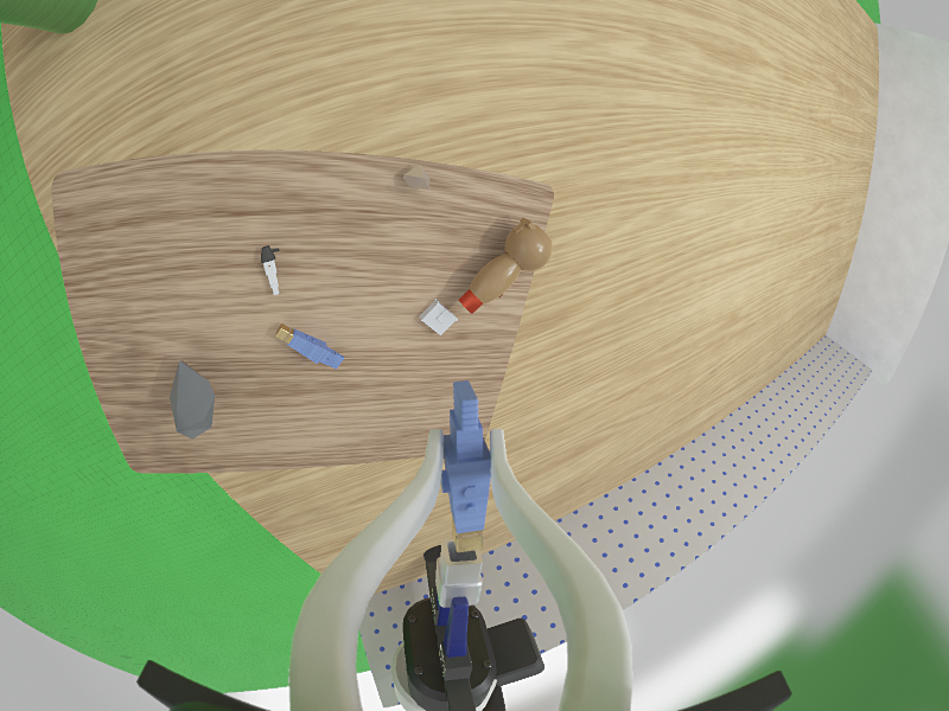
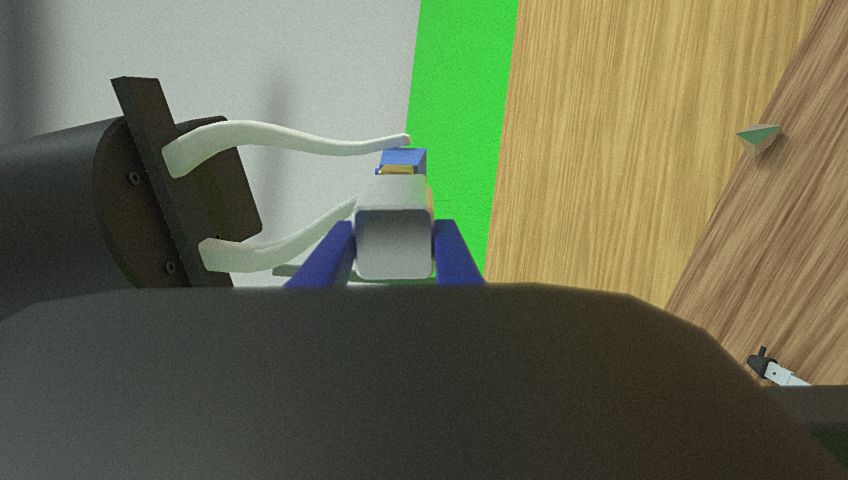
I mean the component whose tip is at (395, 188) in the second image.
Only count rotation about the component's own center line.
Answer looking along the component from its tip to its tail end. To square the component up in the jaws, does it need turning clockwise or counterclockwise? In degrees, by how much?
Counterclockwise, 12°
